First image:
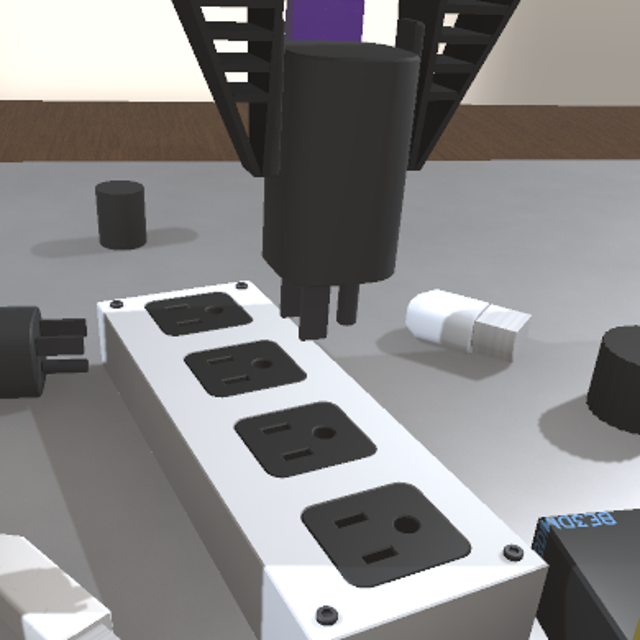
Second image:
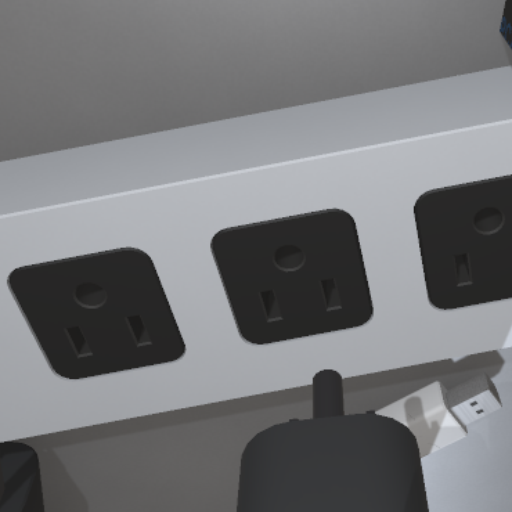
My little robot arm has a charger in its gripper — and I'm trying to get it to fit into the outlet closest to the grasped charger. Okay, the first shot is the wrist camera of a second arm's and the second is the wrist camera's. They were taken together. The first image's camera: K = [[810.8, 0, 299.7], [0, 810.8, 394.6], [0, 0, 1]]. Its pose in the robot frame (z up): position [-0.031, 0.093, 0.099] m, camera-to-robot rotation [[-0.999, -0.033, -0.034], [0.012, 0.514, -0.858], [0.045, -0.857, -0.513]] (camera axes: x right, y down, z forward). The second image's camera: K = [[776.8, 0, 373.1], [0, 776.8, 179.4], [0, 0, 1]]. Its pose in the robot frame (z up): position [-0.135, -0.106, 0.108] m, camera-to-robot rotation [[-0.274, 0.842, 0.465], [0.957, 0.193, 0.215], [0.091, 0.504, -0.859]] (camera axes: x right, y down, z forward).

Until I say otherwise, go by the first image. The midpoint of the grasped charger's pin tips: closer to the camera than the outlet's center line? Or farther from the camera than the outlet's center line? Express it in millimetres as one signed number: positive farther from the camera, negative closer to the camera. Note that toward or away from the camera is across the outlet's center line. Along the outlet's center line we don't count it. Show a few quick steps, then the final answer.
The first image: tip at [322, 325], outlet at [304, 436]
The second image: tip at [330, 404], outlet at [295, 281]
Let g be the gap along the axis, d the offset away from the first image's camera, and s the offset to the right in the first image
s ≈ 3.0 mm
In the first image it looks 26.3 mm out along the axis: 0.83 g + 0.56 d = 26.3
In the second image it looks 5.7 mm across the axis (right is positive): -0.96 d + 0.29 s = 5.7
Solving: g = 35.1 mm, d = -5.0 mm
=> -5.0
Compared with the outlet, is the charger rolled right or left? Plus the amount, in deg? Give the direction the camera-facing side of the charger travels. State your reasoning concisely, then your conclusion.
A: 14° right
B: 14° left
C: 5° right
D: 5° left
Across its tip, its midline runs from [290, 328] to [354, 321]
Matched to the outlet, that would run from [291, 330] to [353, 320]
So it's rolled about 5° left
=> D
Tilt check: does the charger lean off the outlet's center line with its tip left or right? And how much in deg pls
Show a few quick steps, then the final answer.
Tip at [322, 325]
50 mm back along its center line: [339, 101]
If it were straight, that would be at [337, 102]
The difference has a component of 2.2 px right
At about 4.93 px/mm, that's 2.2 / 4.93 = 0.4 mm
Its tail end leans asin(0.4 / 50) = 0° that way
=> 0°
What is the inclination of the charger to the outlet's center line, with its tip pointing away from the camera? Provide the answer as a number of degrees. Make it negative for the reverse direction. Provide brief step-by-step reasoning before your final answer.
Tip at [322, 325]
50 mm back along its center line: [339, 101]
If it were straight, that would be at [337, 102]
The difference has a component of 0.9 px farther from the camera
At about 0.99 px/mm, that's 0.9 / 0.99 = 0.9 mm
Its tail end leans asin(0.9 / 50) = 1° that way, so its tip points closer to the camera
=> -1
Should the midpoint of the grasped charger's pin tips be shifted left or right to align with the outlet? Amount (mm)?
left, 3.0 mm
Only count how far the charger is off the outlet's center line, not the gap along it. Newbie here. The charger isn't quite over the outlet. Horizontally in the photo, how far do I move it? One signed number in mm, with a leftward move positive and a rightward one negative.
+3.0 mm
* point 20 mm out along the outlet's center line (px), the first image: [307, 370]
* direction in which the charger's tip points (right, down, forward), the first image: [-0.06, 0.87, 0.50]
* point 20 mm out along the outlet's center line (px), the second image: [295, 348]
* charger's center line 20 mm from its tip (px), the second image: [334, 508]
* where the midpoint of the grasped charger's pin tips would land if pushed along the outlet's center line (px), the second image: [323, 275]
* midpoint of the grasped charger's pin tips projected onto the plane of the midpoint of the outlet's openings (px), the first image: [314, 448]
